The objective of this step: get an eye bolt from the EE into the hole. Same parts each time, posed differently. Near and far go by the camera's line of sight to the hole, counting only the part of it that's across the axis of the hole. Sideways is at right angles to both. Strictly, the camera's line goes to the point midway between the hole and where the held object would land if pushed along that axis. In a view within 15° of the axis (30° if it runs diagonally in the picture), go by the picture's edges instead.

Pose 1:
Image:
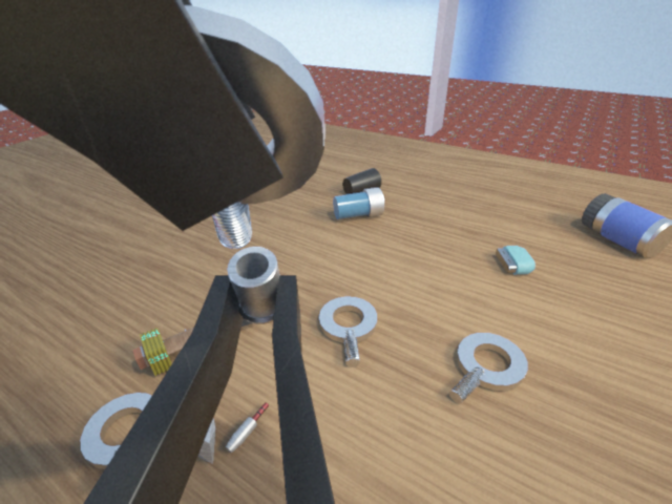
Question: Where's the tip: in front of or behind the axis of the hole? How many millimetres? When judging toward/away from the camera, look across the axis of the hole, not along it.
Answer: 3.5 mm behind

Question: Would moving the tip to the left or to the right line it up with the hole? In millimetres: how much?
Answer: 2.1 mm right

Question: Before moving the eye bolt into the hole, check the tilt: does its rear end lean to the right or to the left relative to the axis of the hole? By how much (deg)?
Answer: 3° right

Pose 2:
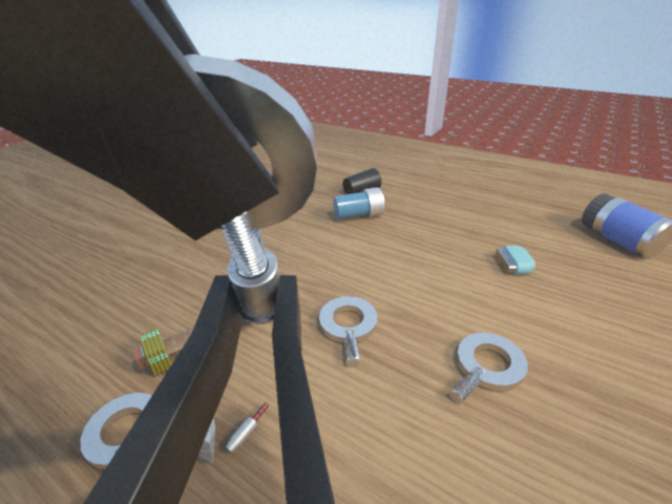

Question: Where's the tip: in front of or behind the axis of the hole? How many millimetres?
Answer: 0.0 mm

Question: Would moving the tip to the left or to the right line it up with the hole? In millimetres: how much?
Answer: 0.0 mm

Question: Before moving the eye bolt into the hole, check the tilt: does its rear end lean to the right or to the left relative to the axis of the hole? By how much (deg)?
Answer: 0°

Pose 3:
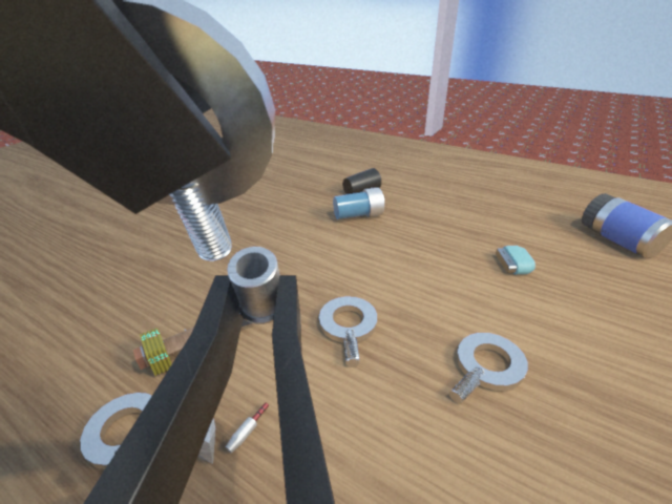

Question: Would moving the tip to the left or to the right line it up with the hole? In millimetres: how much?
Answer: 8.6 mm right

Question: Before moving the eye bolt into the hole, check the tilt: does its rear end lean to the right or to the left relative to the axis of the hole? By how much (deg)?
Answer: 0°

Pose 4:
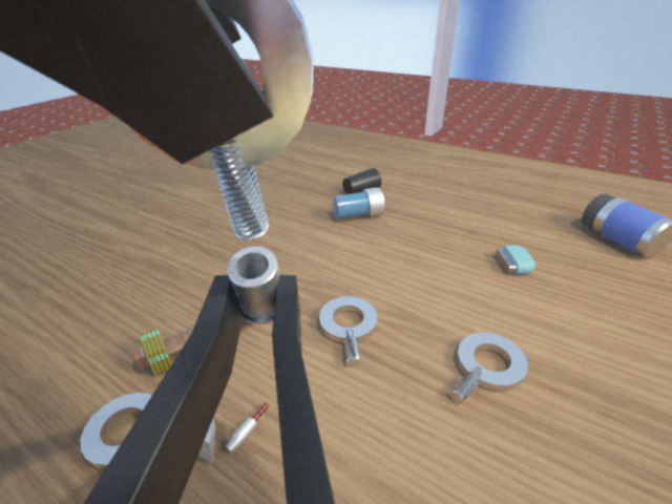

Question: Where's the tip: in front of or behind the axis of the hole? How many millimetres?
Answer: 1.0 mm in front

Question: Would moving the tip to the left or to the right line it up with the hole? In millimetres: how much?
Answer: 2.8 mm left

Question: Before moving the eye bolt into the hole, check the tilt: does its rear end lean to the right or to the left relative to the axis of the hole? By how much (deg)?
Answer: 0°

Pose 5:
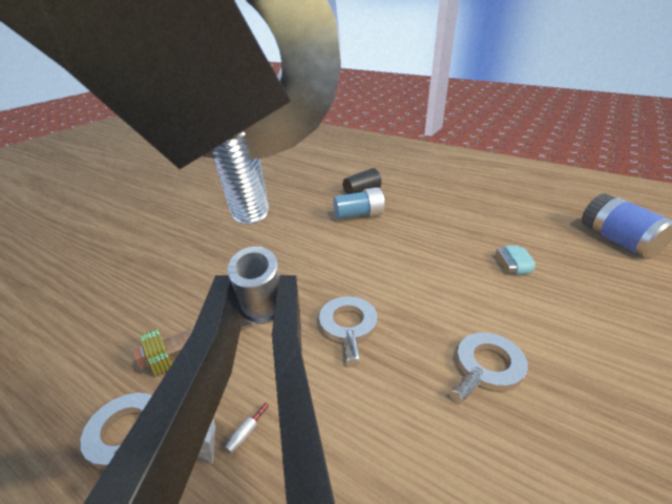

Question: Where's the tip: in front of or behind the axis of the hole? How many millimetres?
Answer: 2.0 mm in front

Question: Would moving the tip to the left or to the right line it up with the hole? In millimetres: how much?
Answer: 3.7 mm left

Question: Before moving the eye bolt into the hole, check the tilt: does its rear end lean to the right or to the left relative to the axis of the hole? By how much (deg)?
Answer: 0°

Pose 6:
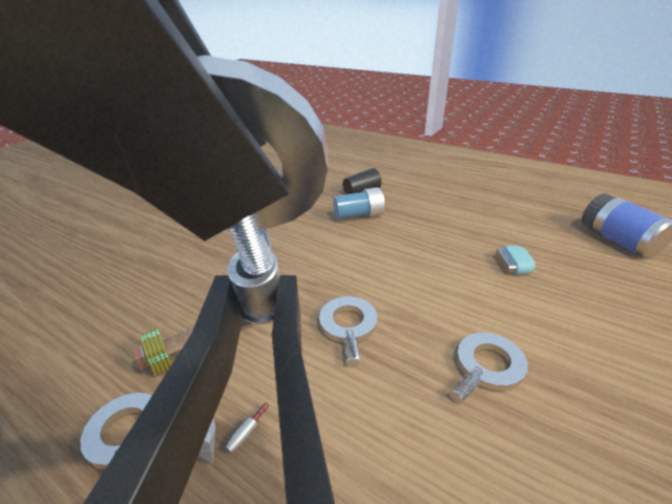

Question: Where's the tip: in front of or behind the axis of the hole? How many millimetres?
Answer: 0.0 mm

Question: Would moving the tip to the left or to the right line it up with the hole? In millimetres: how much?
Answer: 2.0 mm left

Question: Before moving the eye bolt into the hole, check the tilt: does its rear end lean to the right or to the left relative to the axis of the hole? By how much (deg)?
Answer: 0°

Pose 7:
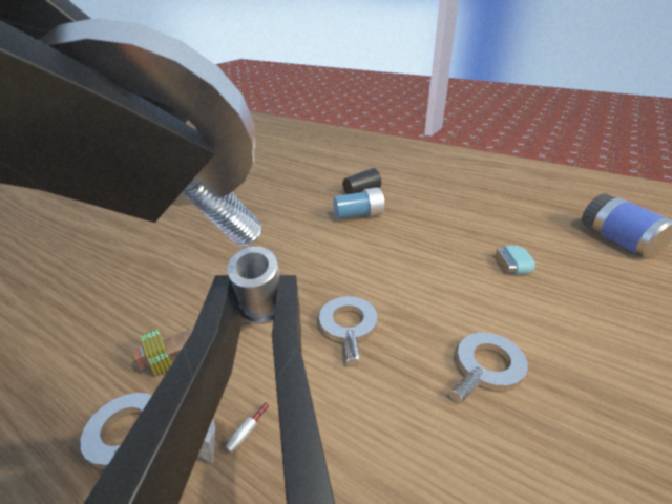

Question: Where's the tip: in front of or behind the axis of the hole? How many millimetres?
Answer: 5.1 mm behind

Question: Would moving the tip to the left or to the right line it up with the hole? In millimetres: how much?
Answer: 1.5 mm left

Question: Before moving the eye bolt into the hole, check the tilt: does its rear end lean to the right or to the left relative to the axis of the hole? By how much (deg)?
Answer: 20° left

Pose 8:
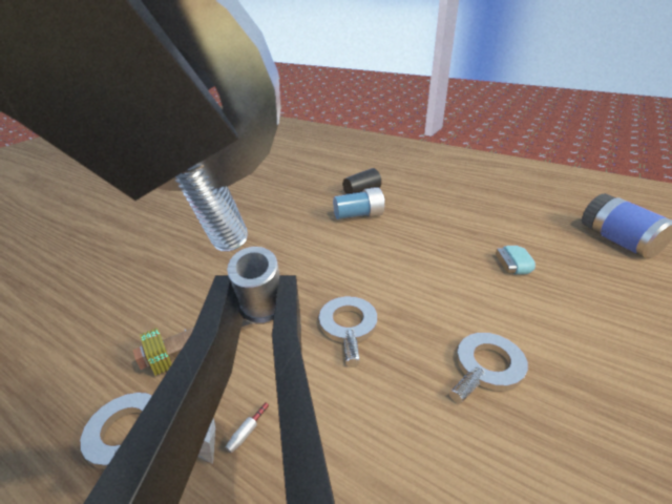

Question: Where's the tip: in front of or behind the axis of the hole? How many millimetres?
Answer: 3.5 mm in front

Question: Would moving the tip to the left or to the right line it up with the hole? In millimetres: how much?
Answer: 3.5 mm right

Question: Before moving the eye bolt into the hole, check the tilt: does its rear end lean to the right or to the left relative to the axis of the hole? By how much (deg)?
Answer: 5° left
